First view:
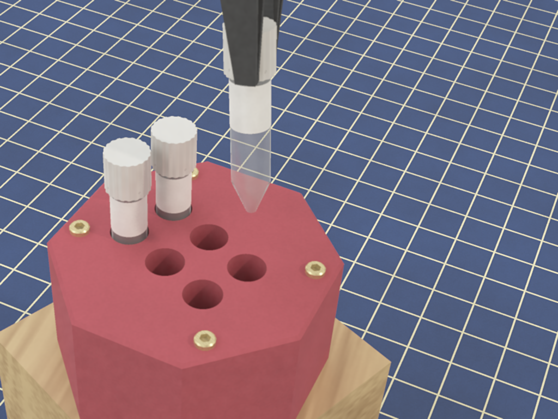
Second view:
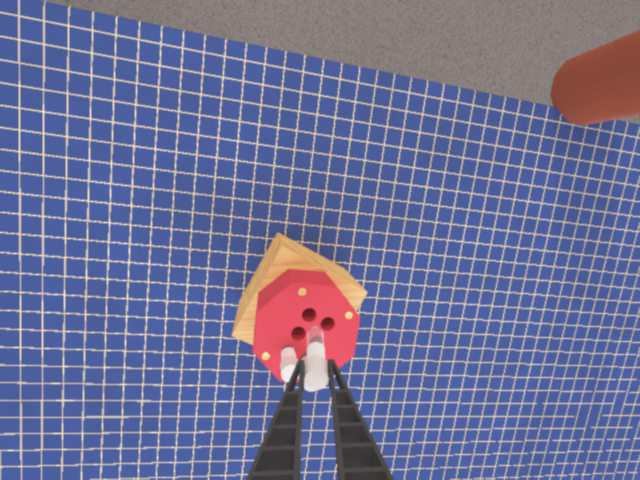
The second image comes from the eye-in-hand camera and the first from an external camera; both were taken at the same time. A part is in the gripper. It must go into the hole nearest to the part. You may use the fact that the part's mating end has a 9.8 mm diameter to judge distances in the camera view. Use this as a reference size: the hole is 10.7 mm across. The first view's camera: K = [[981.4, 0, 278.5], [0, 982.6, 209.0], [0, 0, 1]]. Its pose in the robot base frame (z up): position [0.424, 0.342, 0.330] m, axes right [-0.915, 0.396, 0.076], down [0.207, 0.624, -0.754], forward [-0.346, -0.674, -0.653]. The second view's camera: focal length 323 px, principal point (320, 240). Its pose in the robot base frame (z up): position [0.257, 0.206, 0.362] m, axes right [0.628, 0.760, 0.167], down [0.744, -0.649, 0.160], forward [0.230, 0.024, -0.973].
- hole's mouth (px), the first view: (246, 267)
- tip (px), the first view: (251, 210)
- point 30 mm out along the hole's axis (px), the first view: (253, 180)
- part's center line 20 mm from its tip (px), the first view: (250, 139)
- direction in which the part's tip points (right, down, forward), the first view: [-0.01, 0.85, 0.52]
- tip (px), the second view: (315, 327)
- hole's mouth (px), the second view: (309, 315)
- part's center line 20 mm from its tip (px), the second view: (315, 345)
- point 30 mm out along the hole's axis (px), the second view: (315, 333)
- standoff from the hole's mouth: 21.2 mm
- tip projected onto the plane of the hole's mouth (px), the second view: (310, 314)
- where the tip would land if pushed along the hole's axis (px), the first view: (246, 270)

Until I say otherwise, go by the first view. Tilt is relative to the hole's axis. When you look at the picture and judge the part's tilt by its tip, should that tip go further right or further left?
The tip should go further left.

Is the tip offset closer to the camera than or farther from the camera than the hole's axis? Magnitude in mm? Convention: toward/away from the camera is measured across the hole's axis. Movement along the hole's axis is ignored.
1.1 mm closer

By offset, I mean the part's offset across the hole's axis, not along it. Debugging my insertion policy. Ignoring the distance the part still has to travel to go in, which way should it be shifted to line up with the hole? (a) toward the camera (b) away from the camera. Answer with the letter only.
b

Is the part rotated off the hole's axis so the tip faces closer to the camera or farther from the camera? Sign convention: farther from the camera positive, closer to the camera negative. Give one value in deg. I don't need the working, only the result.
-9.4

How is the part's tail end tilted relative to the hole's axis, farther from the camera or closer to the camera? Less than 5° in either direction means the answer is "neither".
farther

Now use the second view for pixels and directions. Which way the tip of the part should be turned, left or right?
It should be turned to the left.
